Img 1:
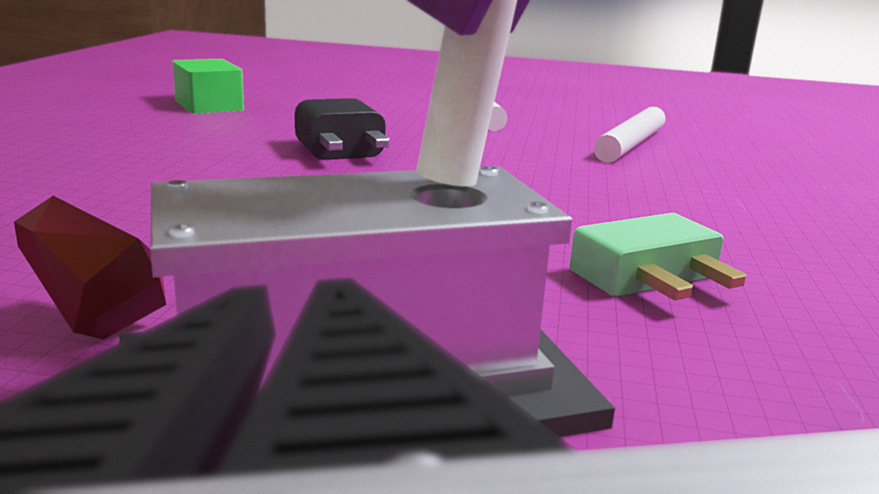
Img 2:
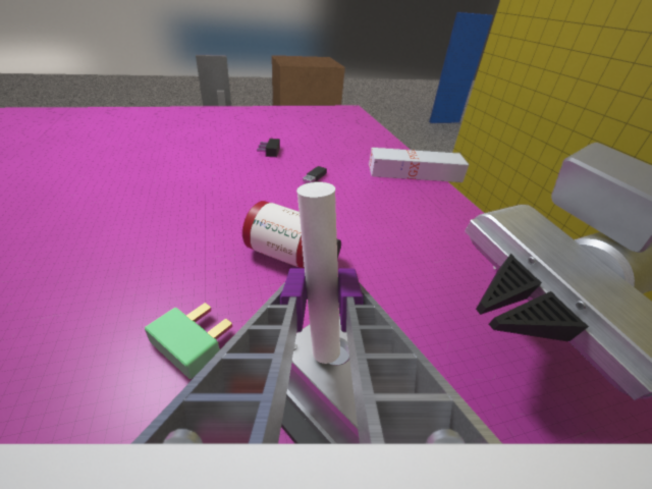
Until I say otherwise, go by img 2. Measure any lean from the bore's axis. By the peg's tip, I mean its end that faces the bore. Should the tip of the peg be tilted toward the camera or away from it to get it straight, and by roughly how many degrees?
Away from the camera, 5°
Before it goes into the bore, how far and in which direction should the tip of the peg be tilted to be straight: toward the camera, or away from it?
5° away from the camera
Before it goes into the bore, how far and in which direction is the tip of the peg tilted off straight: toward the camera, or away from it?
5° toward the camera
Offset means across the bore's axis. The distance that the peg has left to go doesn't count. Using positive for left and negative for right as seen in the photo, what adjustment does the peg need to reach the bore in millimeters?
-4 mm
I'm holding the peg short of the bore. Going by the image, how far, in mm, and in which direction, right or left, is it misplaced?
4 mm, left
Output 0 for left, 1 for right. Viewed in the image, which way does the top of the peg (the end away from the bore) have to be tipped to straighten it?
1
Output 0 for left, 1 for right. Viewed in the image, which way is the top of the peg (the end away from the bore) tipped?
0
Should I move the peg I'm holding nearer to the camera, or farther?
I should move it farther.
